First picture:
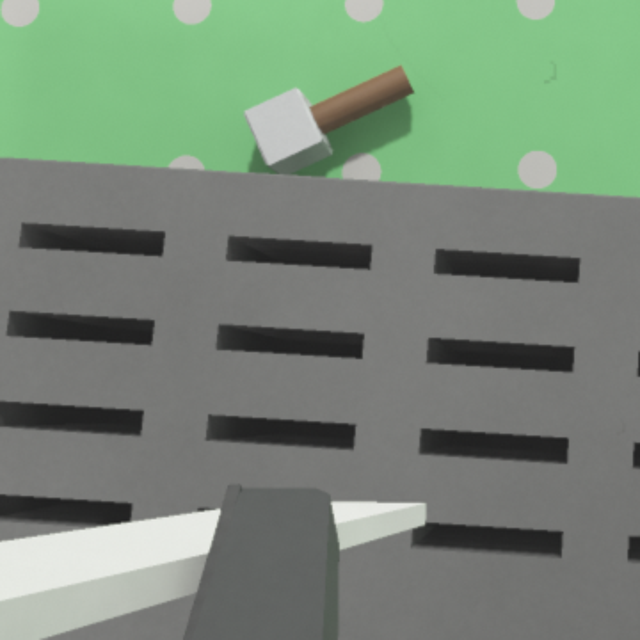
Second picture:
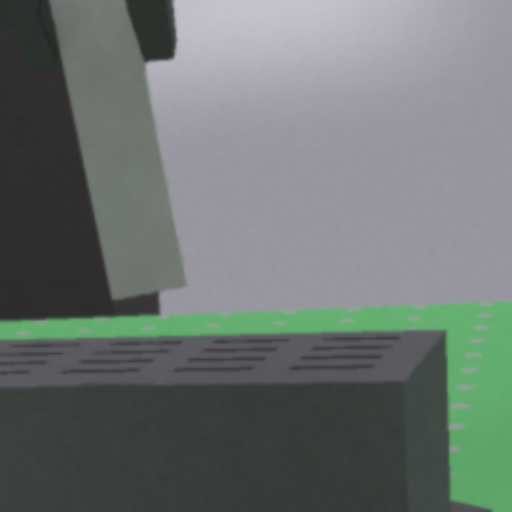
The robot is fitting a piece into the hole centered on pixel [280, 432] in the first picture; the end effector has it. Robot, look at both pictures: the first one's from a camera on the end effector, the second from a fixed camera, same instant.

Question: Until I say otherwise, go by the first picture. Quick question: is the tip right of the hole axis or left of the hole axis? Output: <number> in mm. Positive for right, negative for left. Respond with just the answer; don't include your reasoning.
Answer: 12.1

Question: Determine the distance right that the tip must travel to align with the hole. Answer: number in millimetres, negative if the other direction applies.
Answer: -12.1

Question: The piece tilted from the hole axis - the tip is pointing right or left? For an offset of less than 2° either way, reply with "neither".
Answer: Right

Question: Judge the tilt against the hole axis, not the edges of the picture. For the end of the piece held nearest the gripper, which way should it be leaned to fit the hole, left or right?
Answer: right

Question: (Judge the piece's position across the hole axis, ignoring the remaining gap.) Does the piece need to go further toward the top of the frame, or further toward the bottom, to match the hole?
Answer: Further toward the top

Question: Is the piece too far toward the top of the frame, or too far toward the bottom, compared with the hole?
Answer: Too far toward the bottom

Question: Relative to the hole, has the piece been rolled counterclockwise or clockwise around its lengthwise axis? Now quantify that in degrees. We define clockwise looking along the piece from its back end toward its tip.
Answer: Counterclockwise, 4°

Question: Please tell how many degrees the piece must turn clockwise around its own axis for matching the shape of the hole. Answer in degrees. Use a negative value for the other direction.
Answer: 4

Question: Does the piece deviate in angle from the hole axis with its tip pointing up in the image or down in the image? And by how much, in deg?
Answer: Down, 1°

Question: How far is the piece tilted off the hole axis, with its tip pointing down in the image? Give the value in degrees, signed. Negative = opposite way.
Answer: 1

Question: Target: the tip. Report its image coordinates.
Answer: (347, 512)

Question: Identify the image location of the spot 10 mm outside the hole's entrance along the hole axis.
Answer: (260, 434)

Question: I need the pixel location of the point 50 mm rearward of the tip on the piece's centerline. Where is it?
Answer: (125, 559)

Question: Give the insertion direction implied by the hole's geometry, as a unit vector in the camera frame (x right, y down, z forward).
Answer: [0.00, 0.16, 0.99]

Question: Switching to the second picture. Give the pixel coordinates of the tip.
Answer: (150, 292)

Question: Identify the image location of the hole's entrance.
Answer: (116, 361)

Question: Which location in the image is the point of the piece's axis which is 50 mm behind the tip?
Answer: (106, 73)

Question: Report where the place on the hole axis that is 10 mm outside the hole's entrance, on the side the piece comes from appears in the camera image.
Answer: (112, 320)

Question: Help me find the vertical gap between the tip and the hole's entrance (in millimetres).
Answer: 17.5 mm

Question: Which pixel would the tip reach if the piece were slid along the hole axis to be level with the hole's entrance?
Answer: (156, 366)

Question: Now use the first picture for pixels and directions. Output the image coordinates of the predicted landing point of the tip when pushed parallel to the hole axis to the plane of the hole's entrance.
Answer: (373, 500)
